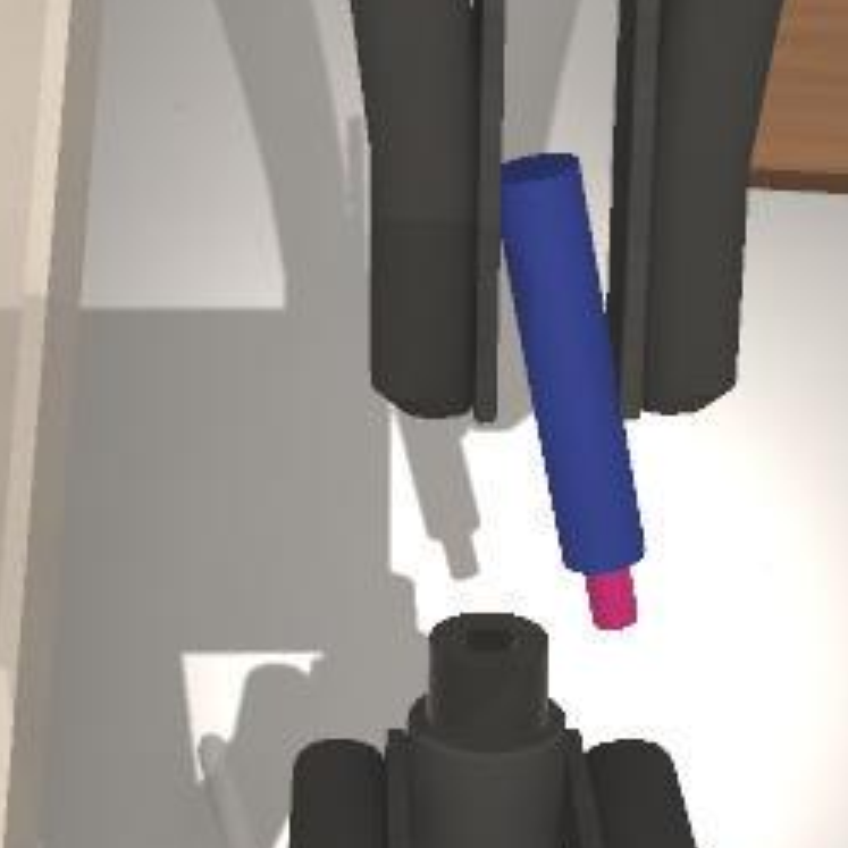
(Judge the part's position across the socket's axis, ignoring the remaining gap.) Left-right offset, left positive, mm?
-9.3 mm
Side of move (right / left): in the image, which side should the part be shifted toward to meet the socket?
Left
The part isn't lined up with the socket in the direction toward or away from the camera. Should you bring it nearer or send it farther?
Nearer
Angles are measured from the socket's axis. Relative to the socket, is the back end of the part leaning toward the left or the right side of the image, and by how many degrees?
Toward the left side, 11 degrees
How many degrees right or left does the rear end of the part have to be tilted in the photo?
11° right.
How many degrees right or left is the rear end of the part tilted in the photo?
11° left.
